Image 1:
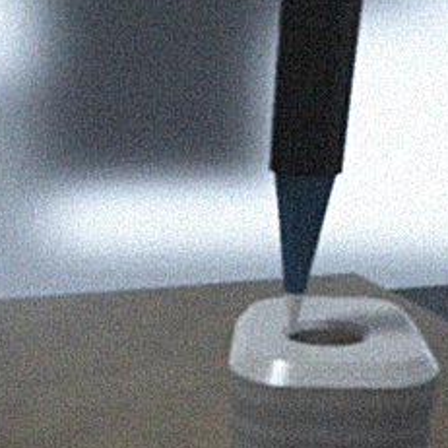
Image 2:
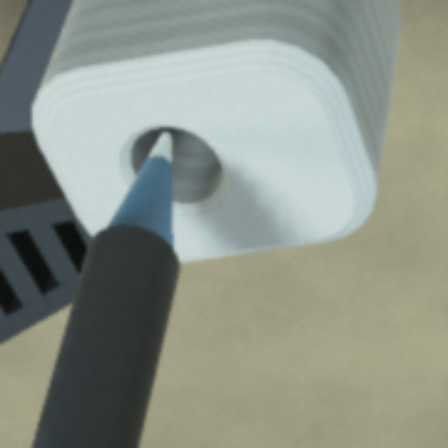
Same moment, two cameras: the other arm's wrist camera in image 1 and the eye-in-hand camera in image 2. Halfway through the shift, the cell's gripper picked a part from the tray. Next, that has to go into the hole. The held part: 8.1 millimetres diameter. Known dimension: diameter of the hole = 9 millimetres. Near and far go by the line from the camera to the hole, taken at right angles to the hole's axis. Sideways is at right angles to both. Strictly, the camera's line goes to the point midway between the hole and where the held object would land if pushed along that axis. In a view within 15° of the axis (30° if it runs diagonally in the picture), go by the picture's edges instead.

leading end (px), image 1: (291, 328)
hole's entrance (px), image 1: (326, 332)
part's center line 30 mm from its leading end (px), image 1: (318, 31)
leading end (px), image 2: (166, 136)
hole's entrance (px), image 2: (175, 171)
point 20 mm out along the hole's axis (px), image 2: (137, 308)
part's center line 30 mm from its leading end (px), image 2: (107, 363)
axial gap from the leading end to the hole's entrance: 0 mm
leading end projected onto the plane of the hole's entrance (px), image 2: (167, 135)
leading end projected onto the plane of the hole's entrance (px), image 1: (291, 329)
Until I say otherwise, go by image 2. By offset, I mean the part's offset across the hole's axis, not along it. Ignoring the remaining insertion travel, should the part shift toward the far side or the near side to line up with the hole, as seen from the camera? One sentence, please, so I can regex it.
It should shift toward the far side.
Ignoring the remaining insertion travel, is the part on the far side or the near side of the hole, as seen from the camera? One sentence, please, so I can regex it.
It is on the near side.
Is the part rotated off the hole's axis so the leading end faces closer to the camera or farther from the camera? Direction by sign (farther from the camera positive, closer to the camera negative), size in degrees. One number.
-2
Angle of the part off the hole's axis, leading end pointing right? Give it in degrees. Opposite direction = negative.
-1
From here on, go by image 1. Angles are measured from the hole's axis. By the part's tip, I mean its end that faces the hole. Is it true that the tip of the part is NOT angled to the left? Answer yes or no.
no
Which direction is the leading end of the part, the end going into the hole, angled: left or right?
left
